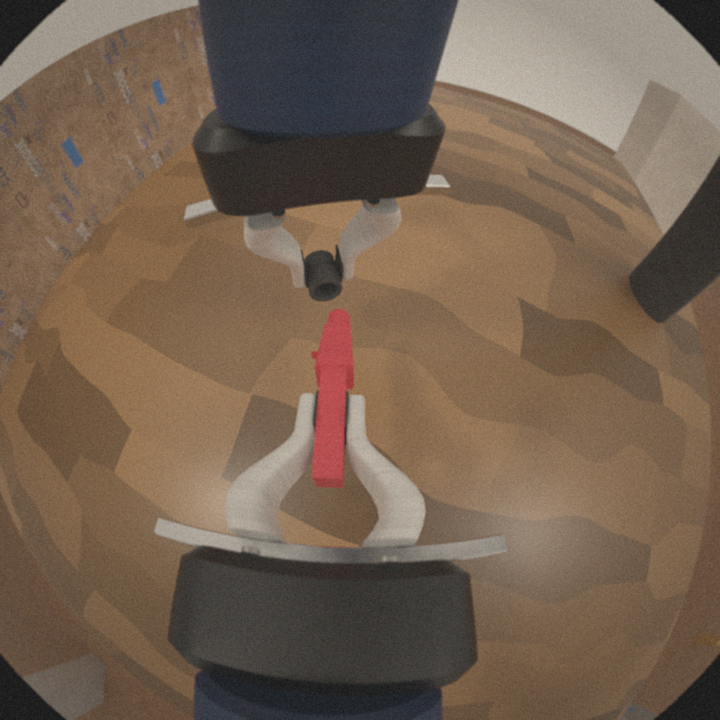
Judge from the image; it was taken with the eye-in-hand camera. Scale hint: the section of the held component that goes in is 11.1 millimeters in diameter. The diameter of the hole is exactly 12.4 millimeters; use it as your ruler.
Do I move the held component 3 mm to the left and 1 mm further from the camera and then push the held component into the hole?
No. Tilt the held component's tail end 13° to the right and 15° further from the camera, pivoting on its tip. Then make that move, and push it straight in.
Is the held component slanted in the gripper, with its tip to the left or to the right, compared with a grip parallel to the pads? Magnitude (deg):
0°
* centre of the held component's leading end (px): [339, 316]
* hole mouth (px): [326, 291]
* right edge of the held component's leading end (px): [349, 315]
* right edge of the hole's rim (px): [337, 288]
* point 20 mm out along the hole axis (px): [333, 323]
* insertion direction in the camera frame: [-0.25, -0.89, 0.39]
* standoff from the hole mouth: 18 mm
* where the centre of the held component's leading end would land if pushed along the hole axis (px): [332, 289]
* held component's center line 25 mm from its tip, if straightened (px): [351, 362]
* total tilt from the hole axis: 20°
